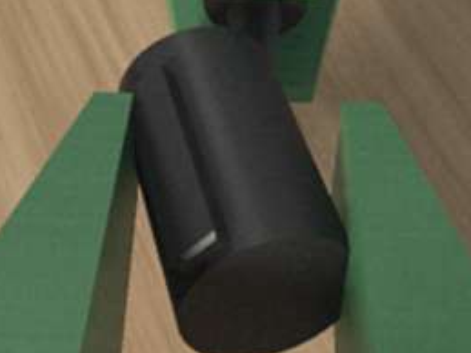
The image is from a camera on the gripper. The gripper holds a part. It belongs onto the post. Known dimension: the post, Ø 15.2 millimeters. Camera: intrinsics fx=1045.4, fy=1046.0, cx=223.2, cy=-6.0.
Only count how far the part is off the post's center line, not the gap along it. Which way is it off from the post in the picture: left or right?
Left

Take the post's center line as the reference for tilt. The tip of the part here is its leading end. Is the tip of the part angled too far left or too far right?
Too far left

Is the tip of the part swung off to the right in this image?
No.

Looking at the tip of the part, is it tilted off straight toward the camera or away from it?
Away
